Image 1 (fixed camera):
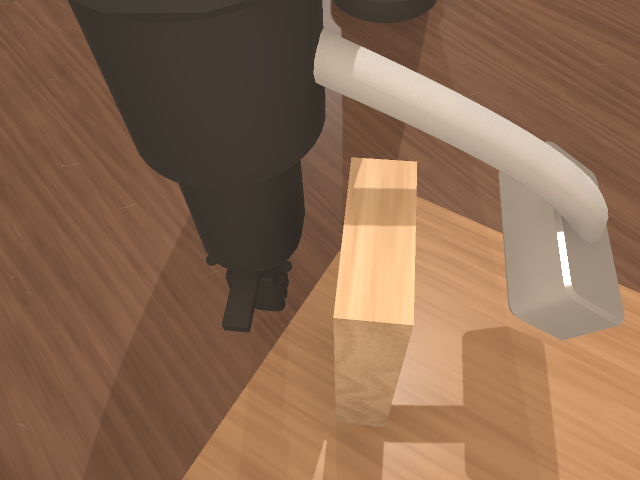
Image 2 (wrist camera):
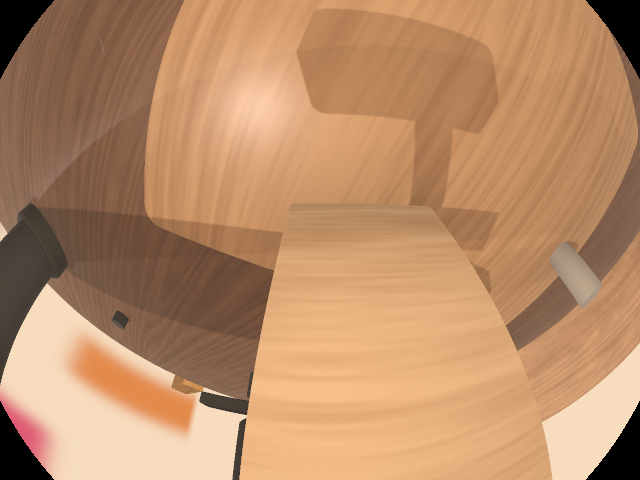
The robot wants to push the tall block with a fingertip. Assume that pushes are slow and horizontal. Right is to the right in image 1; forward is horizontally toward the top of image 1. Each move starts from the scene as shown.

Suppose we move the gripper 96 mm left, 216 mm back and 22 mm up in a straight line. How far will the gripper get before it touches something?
All the way

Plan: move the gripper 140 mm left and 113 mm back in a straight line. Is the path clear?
No

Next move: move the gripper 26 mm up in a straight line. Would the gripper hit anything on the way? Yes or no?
No

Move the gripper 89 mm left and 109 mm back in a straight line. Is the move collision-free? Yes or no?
No
